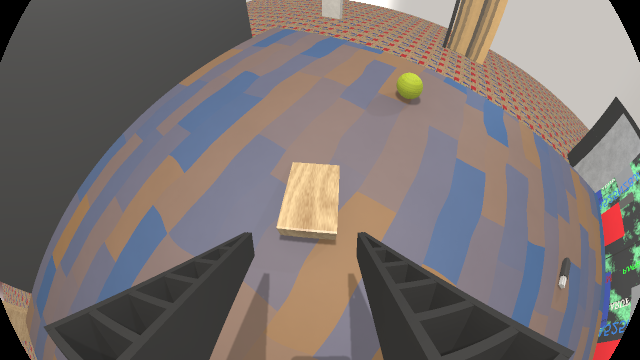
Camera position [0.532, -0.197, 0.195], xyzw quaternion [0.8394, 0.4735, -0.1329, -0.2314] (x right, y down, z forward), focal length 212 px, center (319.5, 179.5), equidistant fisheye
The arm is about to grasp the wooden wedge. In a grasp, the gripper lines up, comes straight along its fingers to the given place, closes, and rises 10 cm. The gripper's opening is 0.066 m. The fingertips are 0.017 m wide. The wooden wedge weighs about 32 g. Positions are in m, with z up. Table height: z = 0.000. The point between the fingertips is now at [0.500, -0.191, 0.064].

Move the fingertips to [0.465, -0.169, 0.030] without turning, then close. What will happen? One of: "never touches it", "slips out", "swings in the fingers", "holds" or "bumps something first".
never touches it

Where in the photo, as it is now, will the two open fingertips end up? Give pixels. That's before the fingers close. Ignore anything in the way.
[270, 207] and [347, 206]

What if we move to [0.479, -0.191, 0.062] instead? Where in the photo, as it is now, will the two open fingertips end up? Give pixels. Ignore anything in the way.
[242, 218] and [338, 218]

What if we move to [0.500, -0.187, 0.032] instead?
[269, 252] and [354, 251]

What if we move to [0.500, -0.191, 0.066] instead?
[252, 243] and [356, 244]

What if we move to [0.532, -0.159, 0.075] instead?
[320, 260] and [428, 252]

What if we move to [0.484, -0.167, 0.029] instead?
[282, 225] and [361, 224]

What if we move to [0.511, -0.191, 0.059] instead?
[261, 261] and [363, 260]

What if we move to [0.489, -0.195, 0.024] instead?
[257, 247] and [336, 248]

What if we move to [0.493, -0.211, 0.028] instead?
[241, 258] and [322, 261]
